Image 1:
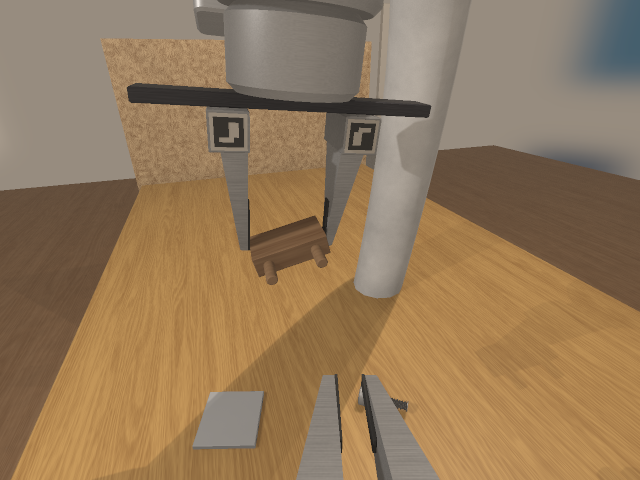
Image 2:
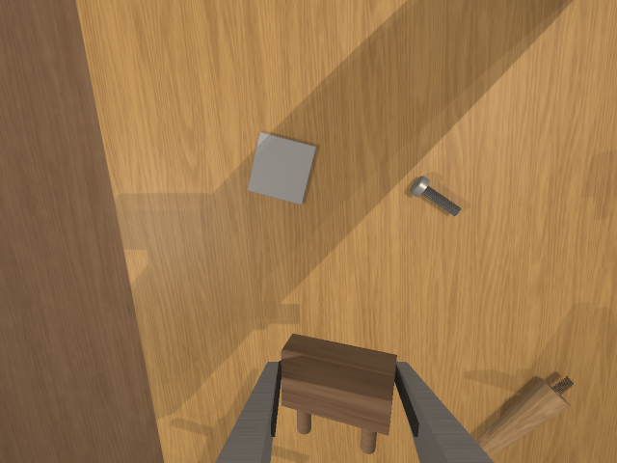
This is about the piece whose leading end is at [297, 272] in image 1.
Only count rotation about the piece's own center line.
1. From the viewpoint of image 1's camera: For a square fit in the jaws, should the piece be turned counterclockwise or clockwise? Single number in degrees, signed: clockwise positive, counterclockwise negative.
+18
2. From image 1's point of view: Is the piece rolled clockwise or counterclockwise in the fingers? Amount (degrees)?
Counterclockwise, 18 deg
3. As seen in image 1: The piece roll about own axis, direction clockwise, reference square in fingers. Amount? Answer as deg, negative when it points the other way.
-18
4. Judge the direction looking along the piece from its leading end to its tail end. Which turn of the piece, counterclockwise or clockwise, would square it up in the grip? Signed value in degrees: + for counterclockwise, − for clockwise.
-18
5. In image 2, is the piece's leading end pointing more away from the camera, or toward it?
Away
